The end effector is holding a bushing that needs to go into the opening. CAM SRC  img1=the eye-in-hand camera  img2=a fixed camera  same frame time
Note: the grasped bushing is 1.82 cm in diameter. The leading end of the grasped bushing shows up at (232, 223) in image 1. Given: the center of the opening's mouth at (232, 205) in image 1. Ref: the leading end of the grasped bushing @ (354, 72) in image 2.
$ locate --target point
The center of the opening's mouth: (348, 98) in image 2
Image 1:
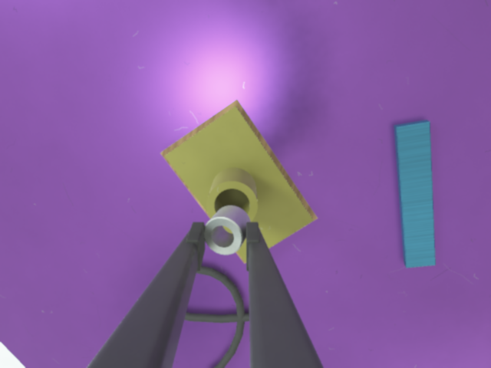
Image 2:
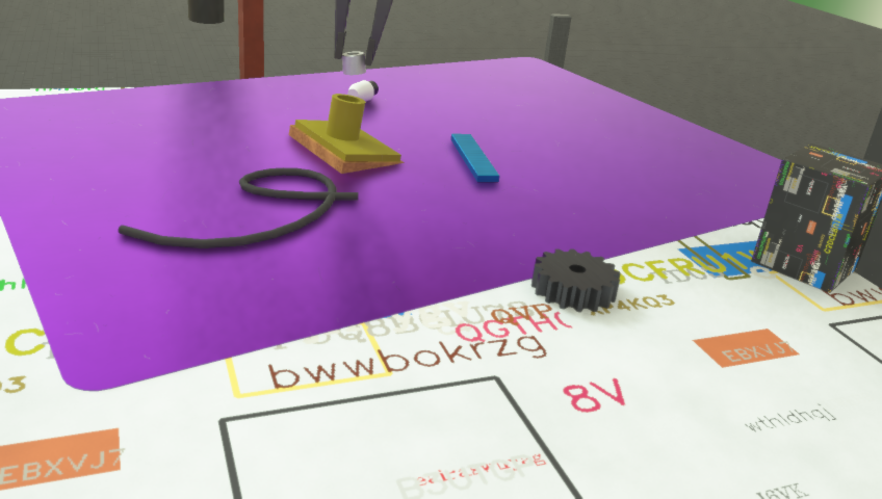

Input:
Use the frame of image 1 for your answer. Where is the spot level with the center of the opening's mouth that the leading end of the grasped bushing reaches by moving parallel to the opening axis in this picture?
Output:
(233, 208)
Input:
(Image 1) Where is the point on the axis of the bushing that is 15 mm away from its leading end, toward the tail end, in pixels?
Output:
(222, 236)
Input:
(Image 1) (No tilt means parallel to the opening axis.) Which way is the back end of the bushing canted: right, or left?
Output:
It's canted left.
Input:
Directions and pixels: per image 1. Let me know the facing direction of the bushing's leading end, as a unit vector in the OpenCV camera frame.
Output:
[0.26, -0.28, 0.92]
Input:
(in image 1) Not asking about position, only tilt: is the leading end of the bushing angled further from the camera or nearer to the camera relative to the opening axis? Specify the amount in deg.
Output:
nearer, 3.0°
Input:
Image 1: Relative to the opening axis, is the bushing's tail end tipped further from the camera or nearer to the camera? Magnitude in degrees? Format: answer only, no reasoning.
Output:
further, 3.0°
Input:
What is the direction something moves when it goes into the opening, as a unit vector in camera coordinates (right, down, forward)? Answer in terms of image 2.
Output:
[-0.21, 0.90, 0.37]
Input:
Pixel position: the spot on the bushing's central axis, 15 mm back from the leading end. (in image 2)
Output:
(353, 53)
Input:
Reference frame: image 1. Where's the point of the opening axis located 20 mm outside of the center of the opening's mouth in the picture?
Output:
(230, 219)
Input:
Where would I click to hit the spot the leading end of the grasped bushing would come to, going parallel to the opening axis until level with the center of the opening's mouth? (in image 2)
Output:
(349, 99)
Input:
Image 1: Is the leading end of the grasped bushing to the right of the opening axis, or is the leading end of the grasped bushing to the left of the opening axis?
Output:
right
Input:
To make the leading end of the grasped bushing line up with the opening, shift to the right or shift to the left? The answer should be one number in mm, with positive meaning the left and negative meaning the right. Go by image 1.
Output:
1.1
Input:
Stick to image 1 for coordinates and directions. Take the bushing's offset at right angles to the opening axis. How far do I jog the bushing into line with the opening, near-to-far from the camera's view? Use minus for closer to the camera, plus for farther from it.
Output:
-1.2 mm
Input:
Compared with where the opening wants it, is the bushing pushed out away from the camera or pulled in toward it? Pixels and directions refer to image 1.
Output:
Pushed out
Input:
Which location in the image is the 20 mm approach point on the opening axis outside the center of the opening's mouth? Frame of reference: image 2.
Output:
(353, 74)
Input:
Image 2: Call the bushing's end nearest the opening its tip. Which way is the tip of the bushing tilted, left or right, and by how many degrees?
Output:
Right, 15.0 degrees
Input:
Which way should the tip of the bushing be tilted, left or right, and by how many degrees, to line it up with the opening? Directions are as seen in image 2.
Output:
Left, 15.0 degrees
